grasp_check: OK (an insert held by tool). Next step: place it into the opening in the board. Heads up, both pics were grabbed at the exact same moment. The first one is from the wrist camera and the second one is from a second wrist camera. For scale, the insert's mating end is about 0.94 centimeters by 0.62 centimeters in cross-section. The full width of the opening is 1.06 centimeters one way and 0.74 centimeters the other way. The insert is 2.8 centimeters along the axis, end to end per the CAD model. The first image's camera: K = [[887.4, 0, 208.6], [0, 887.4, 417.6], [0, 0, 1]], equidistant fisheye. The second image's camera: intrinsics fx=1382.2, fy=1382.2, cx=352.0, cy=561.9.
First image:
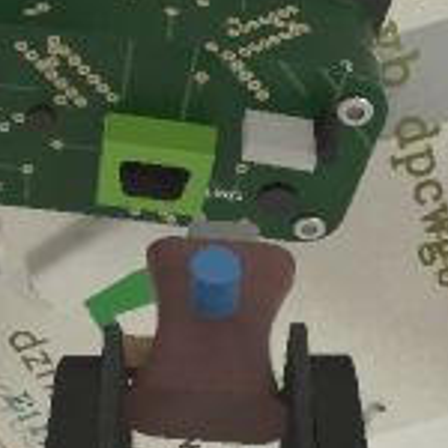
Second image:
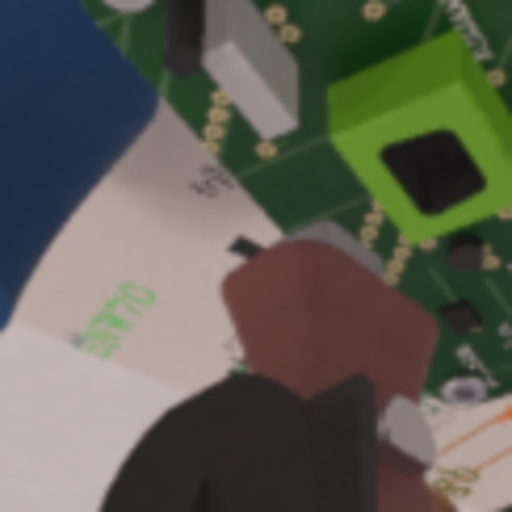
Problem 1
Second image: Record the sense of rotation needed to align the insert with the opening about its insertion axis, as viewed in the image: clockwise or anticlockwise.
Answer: clockwise
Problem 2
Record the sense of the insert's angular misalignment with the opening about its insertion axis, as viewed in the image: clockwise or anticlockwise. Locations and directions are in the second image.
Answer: anticlockwise
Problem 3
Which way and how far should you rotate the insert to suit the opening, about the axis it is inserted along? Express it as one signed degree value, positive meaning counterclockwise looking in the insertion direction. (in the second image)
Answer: -10°
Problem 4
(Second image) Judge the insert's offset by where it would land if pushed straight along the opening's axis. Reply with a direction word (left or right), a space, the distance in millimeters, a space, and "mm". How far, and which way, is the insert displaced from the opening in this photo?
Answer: left 9.6 mm
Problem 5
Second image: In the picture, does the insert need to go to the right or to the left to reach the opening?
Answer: It needs to go to the right.
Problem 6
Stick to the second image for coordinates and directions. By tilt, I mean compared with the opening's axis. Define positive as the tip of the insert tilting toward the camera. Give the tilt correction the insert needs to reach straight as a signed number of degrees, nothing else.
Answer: -3
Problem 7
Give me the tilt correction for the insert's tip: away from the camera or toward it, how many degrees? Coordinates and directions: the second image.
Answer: Away from the camera, 3°
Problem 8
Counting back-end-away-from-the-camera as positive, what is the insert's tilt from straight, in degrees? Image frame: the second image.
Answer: 3 degrees
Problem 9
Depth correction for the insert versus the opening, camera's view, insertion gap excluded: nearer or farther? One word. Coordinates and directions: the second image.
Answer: farther
